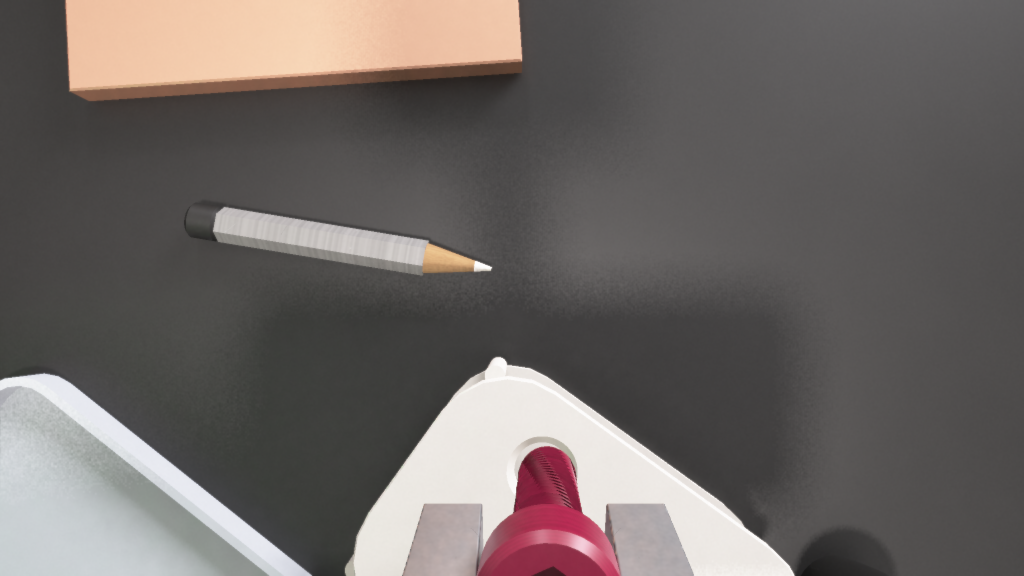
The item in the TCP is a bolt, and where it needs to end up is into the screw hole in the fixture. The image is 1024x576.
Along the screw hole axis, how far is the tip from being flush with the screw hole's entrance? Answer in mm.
Unclear when looking along the axis: roughly 13 to 32 mm. A side view would help.
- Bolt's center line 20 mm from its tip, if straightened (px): (551, 498)
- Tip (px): (547, 473)
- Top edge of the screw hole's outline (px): (542, 443)
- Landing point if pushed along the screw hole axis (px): (543, 452)
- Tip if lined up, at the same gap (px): (546, 496)
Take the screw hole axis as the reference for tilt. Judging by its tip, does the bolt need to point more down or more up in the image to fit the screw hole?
down
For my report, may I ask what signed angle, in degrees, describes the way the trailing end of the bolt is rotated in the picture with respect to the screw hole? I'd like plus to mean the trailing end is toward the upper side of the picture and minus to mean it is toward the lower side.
-2°
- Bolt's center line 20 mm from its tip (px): (547, 502)
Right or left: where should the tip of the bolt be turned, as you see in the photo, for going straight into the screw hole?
left
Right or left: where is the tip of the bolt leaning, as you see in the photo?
right
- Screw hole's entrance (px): (542, 472)
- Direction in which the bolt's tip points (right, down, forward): [0.04, 0.00, 1.00]
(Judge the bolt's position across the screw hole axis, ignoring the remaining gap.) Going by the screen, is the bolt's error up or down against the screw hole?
The error is up on the screen.
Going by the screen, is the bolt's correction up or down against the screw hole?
The correction is down on the screen.
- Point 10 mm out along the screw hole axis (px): (543, 481)
